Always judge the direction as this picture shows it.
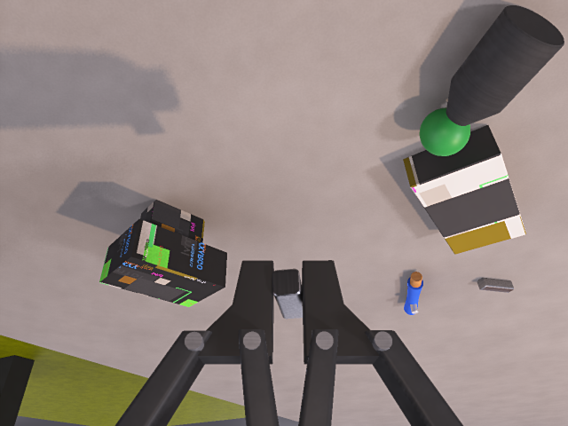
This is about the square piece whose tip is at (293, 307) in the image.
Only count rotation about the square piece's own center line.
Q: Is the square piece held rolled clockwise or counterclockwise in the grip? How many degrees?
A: Counterclockwise, 3°
